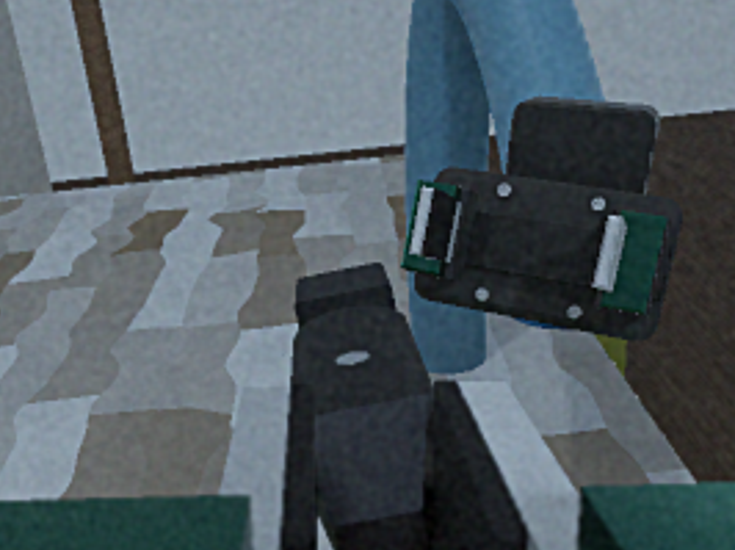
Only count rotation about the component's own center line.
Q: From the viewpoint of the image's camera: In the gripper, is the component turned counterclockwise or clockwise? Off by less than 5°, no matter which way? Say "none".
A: counterclockwise
